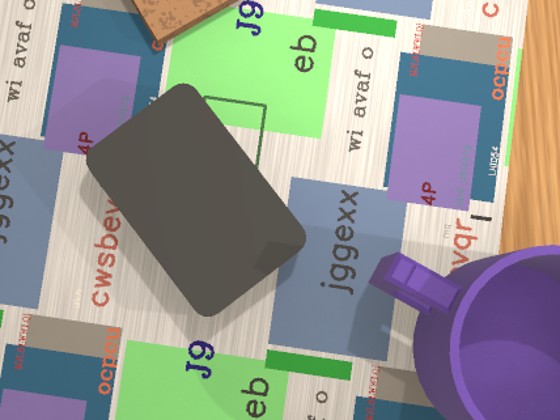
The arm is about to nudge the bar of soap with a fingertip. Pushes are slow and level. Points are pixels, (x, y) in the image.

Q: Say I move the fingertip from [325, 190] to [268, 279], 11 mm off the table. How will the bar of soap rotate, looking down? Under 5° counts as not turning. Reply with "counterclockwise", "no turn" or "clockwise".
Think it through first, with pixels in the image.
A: In the image, it goes mostly down.
The center of mass is at [195, 201].
The push's line passes right of the center of mass.
Pushing down, right of the center of mass, turns it clockwise.
Answer: clockwise
